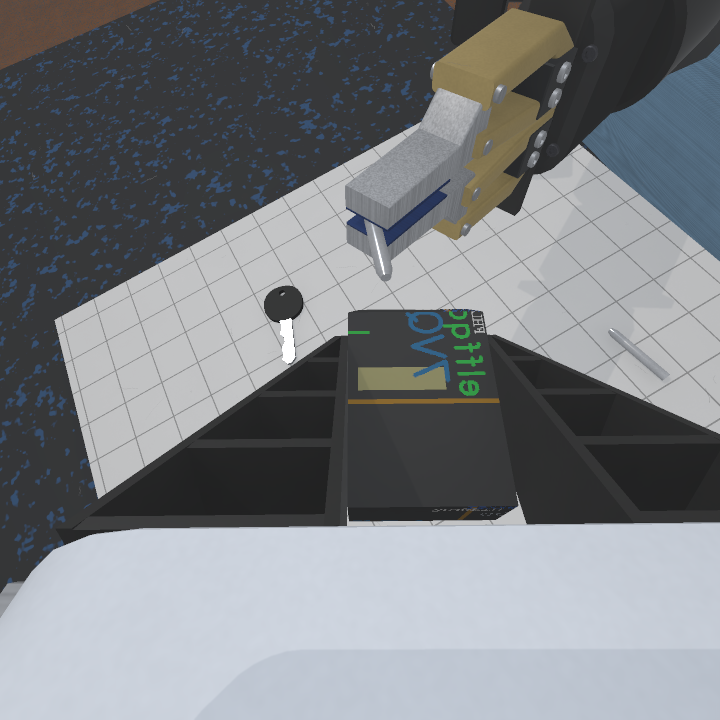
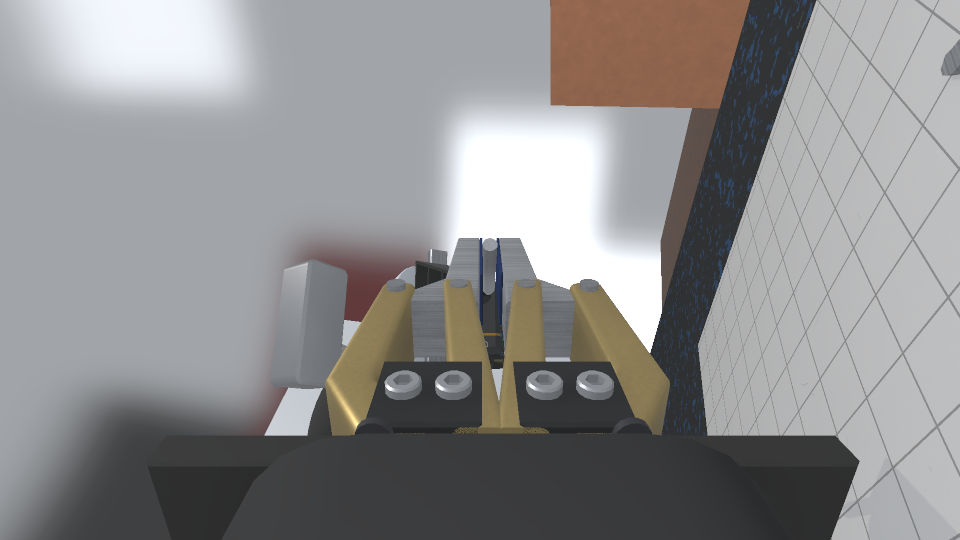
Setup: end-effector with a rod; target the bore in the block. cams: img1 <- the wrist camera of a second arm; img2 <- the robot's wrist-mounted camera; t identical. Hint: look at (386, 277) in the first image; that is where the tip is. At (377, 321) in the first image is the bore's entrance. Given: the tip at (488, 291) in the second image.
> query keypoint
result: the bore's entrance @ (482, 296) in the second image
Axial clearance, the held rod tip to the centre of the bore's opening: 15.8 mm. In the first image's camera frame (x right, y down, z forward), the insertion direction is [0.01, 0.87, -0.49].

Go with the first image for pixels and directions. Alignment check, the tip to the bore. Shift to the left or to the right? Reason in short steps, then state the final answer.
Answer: Tip at (386, 277), bore at (377, 321)
Gap along the axis ≈ 15.8 mm
Pushed straight in, it lands at (388, 328)
Its miss has a component of 10.6 px to the right
Scale that way ≈ 4.2 px/mm
Offset = 10.6 / 4.2 = 2.5 mm
Answer: left

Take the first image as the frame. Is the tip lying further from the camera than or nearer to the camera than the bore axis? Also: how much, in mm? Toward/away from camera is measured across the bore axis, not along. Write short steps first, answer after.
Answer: The first image: tip at (386, 277), bore at (377, 321)
The second image: tip at (488, 291), bore at (482, 296)
Let g be the gap along the axis, d the offset away from the first image's camera, and s the offset to the right in the first image
s ≈ 2.5 mm
In the first image it looks 11.2 mm out along the axis: 0.82 g - 0.57 d + 0.01 s = 11.2
In the second image it looks 2.3 mm across the axis (right is positive): 0.96 d - 0.29 s = 2.3
Solving: g = 15.8 mm, d = 3.2 mm
Answer: further, 3.2 mm

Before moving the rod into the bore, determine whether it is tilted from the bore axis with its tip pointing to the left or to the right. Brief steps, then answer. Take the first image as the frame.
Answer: Tip at (386, 277)
20 mm back along its center line: (373, 227)
If it were straight, that would be at (383, 222)
The difference has a component of 9.7 px to the left
At about 3.53 px/mm, that's 9.7 / 3.53 = 2.7 mm
Its rear end leans asin(2.7 / 20) = 8° that way, so its tip points to the right
Answer: right

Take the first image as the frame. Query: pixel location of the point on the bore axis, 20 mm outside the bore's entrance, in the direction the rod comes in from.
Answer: (375, 257)

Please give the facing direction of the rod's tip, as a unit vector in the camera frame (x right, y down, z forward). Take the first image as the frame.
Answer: [0.14, 0.82, -0.55]

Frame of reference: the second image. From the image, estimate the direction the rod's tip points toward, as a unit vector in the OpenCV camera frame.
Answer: [0.00, 0.45, 0.89]

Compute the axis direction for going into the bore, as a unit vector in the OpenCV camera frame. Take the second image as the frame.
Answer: [0.07, 0.32, 0.94]

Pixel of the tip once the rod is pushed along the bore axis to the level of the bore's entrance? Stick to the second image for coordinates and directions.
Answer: (490, 302)
